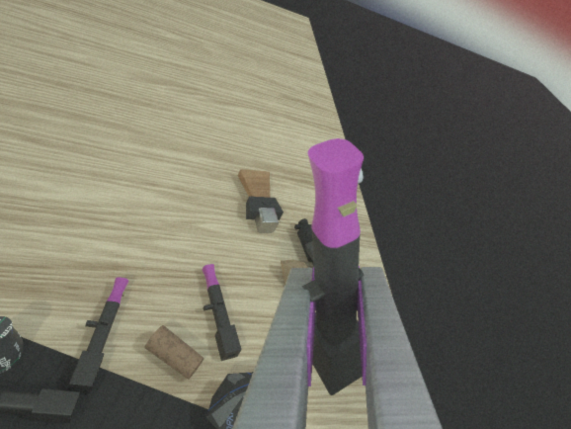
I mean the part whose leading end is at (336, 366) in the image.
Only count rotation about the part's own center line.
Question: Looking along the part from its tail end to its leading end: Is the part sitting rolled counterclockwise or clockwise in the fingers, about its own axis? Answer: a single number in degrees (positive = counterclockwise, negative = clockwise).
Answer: 31
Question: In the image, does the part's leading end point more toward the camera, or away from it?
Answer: away
